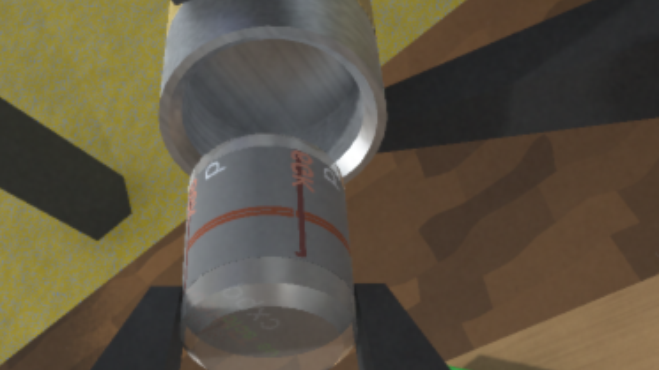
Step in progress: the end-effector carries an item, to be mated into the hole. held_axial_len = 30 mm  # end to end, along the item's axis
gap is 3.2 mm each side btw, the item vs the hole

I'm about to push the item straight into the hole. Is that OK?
Yes. It's lined up and straight, so push it straight in.
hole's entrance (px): (273, 125)
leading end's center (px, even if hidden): (266, 183)
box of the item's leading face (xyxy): [203, 134, 329, 225]
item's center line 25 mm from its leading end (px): (268, 318)
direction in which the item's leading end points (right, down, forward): [-0.03, -0.82, 0.57]
